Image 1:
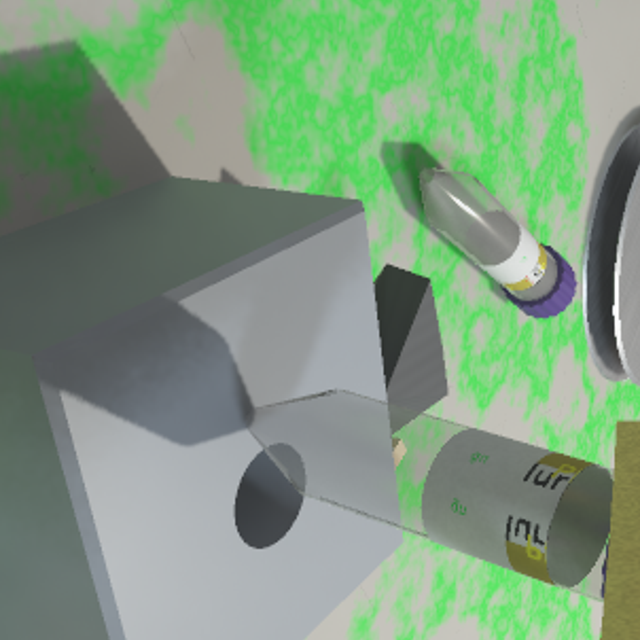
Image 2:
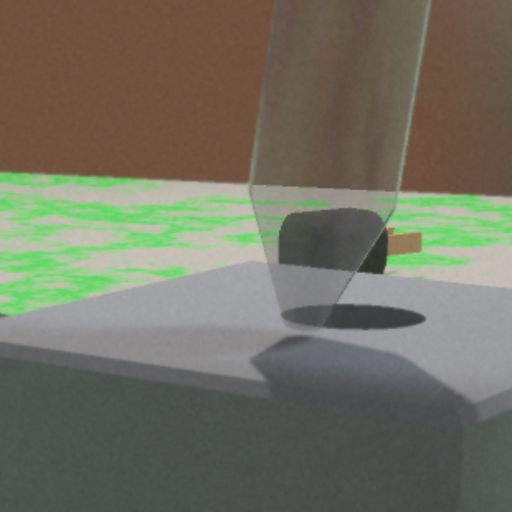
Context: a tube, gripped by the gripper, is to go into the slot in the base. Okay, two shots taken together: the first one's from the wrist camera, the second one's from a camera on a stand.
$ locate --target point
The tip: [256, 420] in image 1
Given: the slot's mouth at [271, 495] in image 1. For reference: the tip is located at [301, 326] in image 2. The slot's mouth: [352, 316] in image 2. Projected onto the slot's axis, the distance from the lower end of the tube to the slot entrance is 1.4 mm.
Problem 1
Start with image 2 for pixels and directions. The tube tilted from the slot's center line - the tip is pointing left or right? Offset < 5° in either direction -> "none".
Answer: Left
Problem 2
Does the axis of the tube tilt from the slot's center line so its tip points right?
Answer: No
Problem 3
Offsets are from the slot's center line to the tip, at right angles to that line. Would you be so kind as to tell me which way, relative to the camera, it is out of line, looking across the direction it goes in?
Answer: Toward the camera
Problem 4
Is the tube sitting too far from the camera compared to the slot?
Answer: No
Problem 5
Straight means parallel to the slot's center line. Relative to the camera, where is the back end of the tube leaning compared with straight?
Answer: Toward the camera
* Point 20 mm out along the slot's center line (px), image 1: [363, 518]
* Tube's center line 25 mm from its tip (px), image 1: [364, 455]
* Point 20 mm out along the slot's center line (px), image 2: [357, 170]
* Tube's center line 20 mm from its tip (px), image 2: [325, 174]
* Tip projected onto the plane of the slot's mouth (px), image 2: [301, 336]
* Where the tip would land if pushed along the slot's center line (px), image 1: [249, 418]
